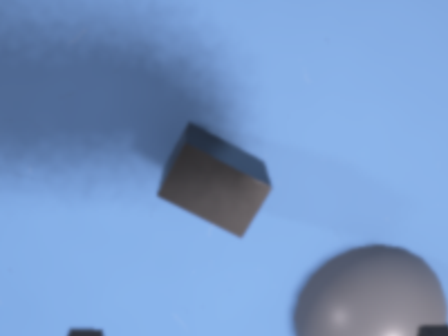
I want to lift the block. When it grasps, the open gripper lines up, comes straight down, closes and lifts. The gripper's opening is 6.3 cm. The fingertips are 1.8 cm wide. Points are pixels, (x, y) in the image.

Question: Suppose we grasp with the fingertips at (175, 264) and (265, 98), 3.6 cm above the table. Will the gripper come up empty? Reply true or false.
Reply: true
